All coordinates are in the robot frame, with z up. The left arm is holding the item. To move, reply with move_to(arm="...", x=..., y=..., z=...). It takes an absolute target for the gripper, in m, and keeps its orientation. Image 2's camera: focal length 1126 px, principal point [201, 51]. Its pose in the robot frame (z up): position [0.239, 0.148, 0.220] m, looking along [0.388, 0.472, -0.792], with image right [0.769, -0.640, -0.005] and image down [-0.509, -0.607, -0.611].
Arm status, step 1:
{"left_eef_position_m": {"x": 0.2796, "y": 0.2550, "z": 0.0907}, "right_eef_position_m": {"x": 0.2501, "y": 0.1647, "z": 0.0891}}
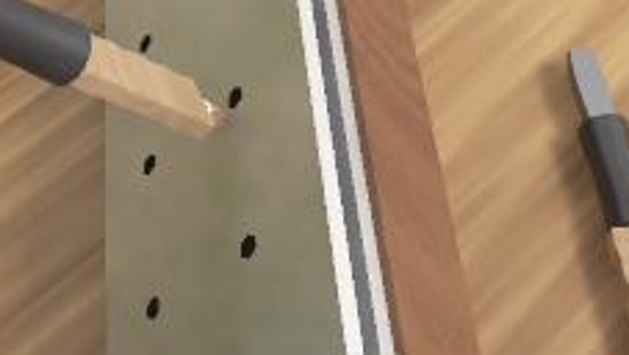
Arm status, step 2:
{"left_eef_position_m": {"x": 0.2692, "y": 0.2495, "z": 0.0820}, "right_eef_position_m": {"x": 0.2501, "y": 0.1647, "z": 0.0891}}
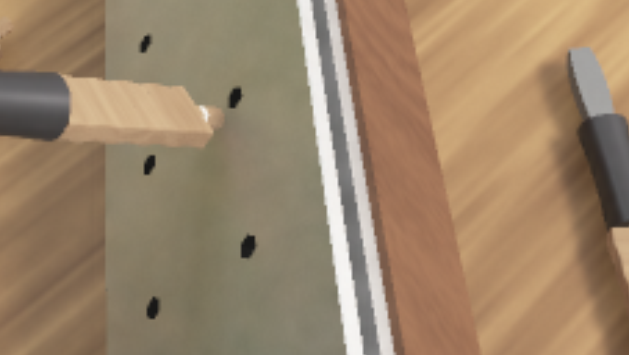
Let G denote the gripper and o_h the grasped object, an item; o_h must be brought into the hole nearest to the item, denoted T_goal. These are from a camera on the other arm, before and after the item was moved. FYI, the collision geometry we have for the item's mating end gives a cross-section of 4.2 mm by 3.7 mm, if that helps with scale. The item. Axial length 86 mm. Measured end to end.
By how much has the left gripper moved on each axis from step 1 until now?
{"x": -0.0104, "y": -0.0055, "z": -0.0087}
